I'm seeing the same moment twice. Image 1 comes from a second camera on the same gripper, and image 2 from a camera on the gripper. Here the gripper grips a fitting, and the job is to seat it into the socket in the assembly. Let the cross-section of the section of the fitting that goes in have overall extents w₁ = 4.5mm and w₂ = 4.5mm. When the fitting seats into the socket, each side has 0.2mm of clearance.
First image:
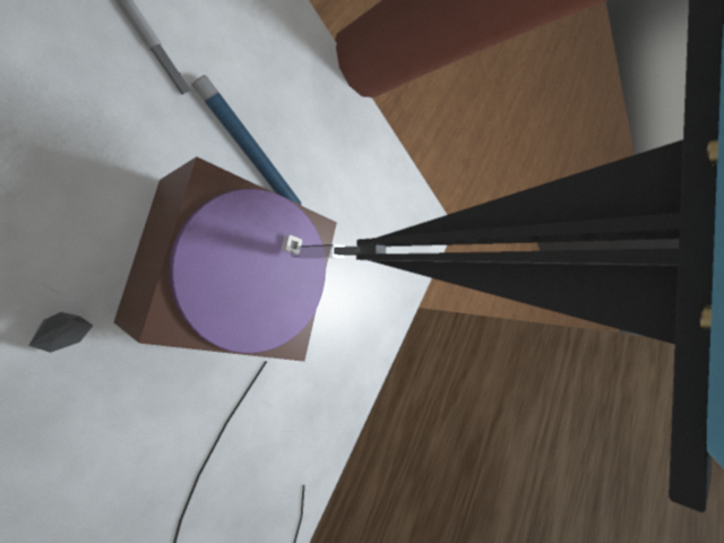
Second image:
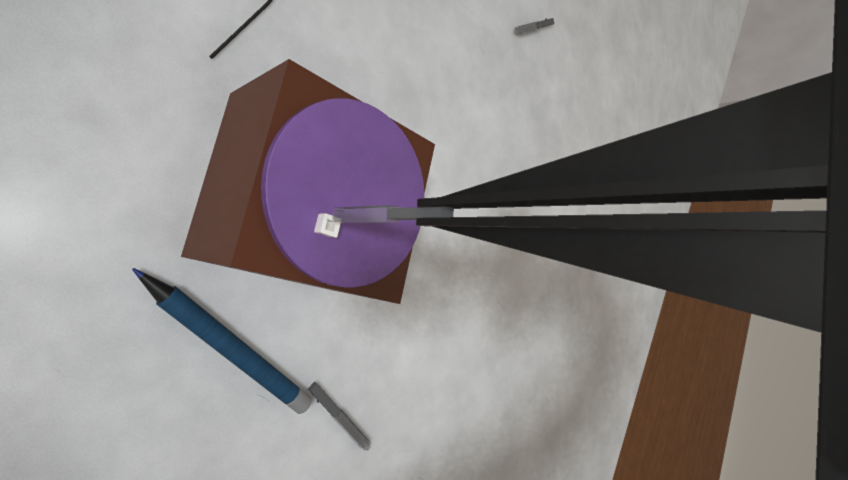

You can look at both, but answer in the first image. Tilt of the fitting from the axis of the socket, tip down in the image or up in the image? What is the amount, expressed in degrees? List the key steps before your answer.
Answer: Tip at (292, 252)
50 mm back along its center line: (343, 251)
If it were straight, that would be at (343, 251)
The difference has a component of 0.0 px up in the image
At about 1.92 px/mm, that's 0.0 / 1.92 = 0.0 mm
Its rear end leans asin(0.0 / 50) = 0° that way
Answer: 0°
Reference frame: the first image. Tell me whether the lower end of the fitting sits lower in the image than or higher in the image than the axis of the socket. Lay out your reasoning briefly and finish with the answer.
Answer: Tip at (292, 252), socket at (294, 244)
Gap along the axis ≈ 0.4 mm
Pushed straight in, it lands at (292, 252)
Its miss has a component of 7.6 px down in the image
Scale that way ≈ 1.6 px/mm
Offset = 7.6 / 1.6 = 4.7 mm
Answer: lower
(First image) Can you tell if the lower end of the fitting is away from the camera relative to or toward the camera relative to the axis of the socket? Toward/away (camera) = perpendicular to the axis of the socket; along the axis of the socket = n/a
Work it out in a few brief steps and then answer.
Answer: The first image: tip at (292, 252), socket at (294, 244)
The second image: tip at (334, 215), socket at (331, 225)
Let g be the gap along the axis, d the offset away from the first image's camera, and s the offset downward in the first image
s ≈ 4.8 mm
In the first image it looks -1.5 mm out along the axis: 0.53 g + 0.85 d - 0.02 s = -1.5
In the second image it looks 1.7 mm out along the axis: 0.52 g - 0.85 d - 0.05 s = 1.7
Solving: g = 0.5 mm, d = -2.0 mm
Answer: toward
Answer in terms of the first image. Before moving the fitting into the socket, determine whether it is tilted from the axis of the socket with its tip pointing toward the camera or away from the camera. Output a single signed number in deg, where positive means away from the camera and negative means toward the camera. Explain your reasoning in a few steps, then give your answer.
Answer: If it were straight, the fitting would be seen about 32° from end-on
It's seen about 32° from end-on
Its rear end leans 32 - 32 = 0°
Answer: 0
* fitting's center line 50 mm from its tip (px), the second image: (399, 214)
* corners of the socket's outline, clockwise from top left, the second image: (328, 219), (336, 222), (334, 231), (325, 229)
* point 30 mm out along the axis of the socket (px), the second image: (367, 225)
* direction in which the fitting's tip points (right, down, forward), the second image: [-0.68, -0.03, 0.73]
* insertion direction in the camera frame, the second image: [-0.68, -0.03, 0.73]
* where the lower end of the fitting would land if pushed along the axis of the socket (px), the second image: (334, 215)
